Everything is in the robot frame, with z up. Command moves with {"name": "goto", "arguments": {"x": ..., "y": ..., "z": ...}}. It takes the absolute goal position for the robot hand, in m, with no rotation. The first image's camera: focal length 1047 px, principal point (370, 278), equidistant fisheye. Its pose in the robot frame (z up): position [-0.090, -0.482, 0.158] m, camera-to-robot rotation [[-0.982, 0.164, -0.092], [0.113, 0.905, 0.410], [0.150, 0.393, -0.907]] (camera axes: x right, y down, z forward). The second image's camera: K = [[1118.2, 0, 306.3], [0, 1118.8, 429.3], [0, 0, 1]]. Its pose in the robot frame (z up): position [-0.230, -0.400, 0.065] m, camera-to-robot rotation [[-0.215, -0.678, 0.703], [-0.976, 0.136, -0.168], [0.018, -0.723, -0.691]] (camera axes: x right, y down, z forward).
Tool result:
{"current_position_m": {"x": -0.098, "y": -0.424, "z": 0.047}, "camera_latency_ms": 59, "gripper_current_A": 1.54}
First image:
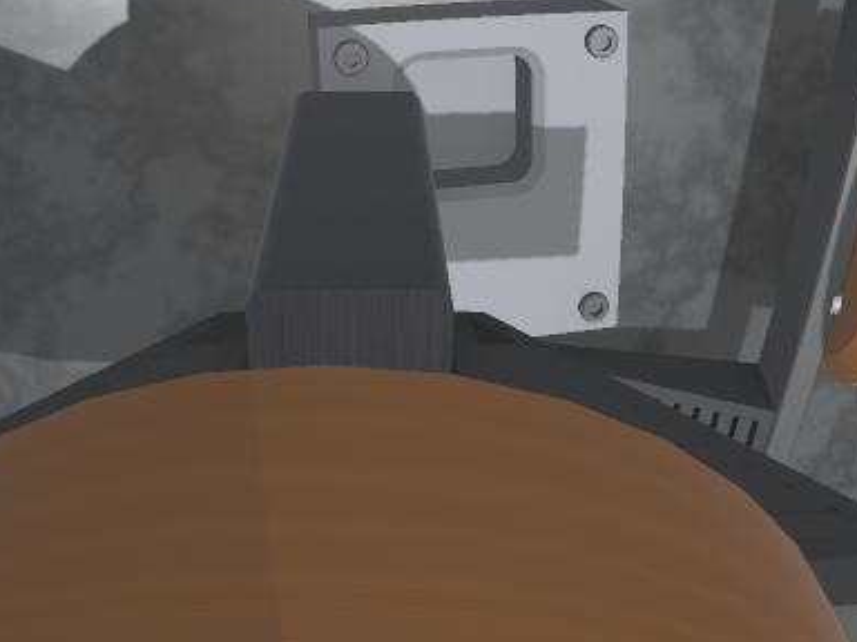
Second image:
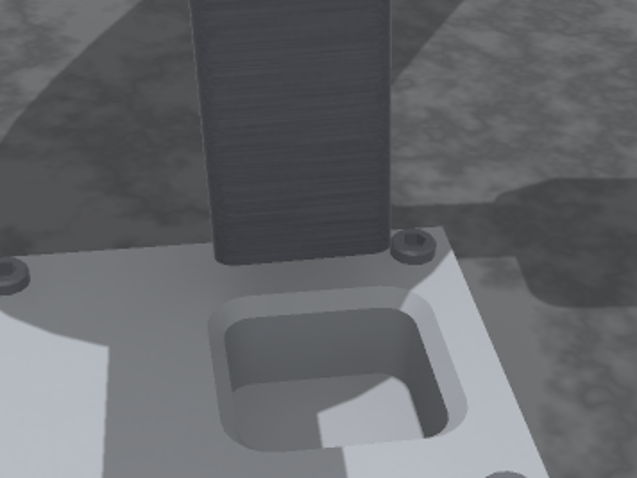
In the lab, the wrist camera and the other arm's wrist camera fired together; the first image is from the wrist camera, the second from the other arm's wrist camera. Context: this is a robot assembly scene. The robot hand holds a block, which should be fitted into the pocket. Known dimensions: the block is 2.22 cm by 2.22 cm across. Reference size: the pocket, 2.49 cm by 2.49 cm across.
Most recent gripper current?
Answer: 1.54 A

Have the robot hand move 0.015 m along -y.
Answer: {"name": "goto", "arguments": {"x": -0.098, "y": -0.439, "z": 0.047}}
